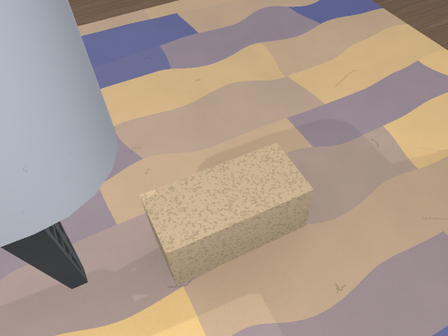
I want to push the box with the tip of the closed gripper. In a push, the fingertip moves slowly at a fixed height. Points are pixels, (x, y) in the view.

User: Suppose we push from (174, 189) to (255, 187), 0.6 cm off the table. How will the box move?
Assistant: It slides, and turns clockwise by about 15° (seen from above).
